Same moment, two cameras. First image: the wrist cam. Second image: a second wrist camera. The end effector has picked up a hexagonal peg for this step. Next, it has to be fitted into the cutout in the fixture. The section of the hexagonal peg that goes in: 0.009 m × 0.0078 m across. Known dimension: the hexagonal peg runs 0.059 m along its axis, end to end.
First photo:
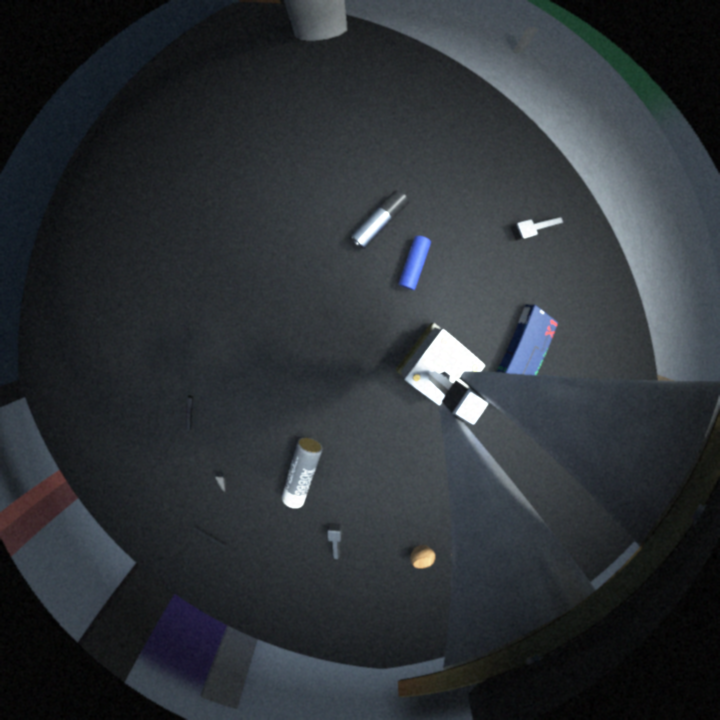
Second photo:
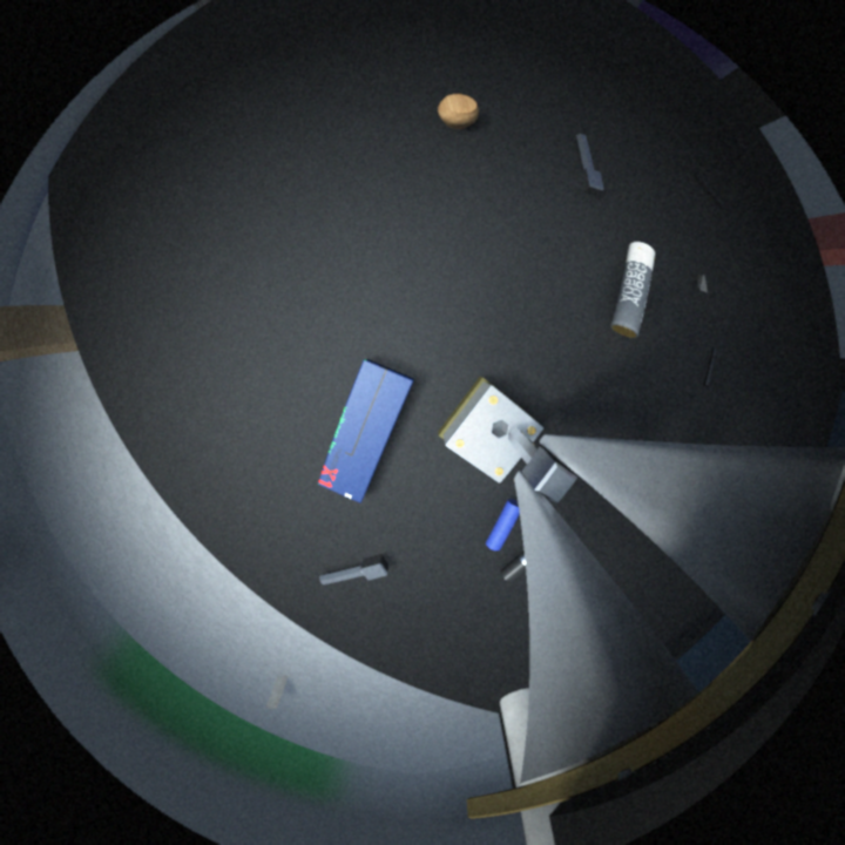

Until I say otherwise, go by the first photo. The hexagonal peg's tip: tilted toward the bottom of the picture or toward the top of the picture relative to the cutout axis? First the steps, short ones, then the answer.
Tip at (434, 376)
50 mm back along its center line: (464, 401)
If it were straight, that would be at (461, 406)
The difference has a component of 4.3 px toward the top of the picture
At about 2.06 px/mm, that's 4.3 / 2.06 = 2.1 mm
Its rear end leans asin(2.1 / 50) = 2° that way, so its tip points toward the bottom of the picture
Answer: Down
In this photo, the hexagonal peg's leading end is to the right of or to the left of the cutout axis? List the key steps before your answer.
Tip at (434, 376), cutout at (443, 378)
Gap along the axis ≈ 3.8 mm
Pushed straight in, it lands at (432, 375)
Its miss has a component of 10.8 px left
Scale that way ≈ 1.44 px/mm
Offset = 10.8 / 1.44 = 7.5 mm
Answer: Left
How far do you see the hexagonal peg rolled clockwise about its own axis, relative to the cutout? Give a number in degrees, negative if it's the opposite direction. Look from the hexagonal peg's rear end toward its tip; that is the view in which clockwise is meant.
-4
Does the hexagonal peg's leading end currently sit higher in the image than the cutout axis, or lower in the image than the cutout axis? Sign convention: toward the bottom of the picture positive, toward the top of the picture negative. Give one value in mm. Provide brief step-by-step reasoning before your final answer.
Tip at (434, 376), cutout at (443, 378)
Gap along the axis ≈ 3.8 mm
Pushed straight in, it lands at (432, 375)
Its miss has a component of 3.5 px toward the top of the picture
Scale that way ≈ 1.47 px/mm
Offset = 3.5 / 1.47 = 2.4 mm
Answer: -2.4
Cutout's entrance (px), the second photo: (500, 429)
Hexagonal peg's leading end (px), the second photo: (515, 435)
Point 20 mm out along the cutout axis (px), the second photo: (510, 439)
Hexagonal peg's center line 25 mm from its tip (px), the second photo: (529, 451)
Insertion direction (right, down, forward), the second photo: [0.00, -0.21, 0.98]
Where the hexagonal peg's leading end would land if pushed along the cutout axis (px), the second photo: (512, 433)
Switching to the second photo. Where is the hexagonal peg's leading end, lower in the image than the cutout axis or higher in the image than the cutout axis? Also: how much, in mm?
2.4 mm lower
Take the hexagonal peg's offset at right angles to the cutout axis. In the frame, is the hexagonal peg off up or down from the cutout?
down
